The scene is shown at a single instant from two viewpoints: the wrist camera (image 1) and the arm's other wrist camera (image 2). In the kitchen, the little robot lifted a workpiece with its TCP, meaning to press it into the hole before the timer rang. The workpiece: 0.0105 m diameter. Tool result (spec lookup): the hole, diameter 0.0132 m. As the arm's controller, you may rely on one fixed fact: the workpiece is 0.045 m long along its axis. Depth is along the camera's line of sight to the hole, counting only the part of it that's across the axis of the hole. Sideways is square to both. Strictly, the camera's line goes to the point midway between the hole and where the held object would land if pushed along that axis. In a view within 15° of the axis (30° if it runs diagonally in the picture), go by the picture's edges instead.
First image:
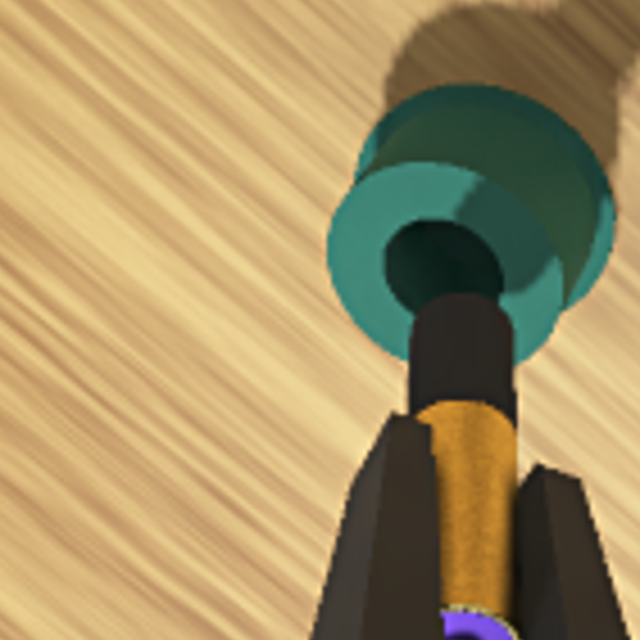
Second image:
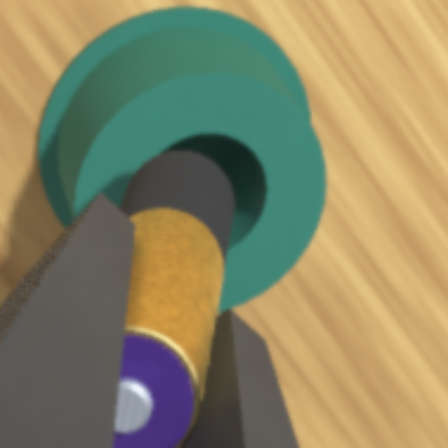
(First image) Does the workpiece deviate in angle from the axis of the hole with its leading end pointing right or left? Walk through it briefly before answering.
Leading end at [462, 333]
30 mm back along its center line: [459, 535]
If it were straight, that would be at [358, 515]
The difference has a component of 96.5 px right
At about 11.56 px/mm, that's 96.5 / 11.56 = 8.3 mm
Its tail end leans asin(8.3 / 30) = 16° that way, so its leading end points left
Final answer: left
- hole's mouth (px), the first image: [442, 274]
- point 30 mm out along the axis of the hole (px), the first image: [339, 440]
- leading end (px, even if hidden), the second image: [179, 203]
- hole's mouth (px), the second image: [203, 195]
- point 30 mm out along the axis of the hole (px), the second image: [273, 344]
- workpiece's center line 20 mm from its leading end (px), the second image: [159, 279]
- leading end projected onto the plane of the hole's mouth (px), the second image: [165, 171]
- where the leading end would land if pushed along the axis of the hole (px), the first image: [484, 294]
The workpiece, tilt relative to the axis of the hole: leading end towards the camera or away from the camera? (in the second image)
away
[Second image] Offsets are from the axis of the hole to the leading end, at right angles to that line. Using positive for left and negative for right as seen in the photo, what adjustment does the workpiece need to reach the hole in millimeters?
-2.4 mm
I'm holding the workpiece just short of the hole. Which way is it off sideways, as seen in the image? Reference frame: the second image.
Left.
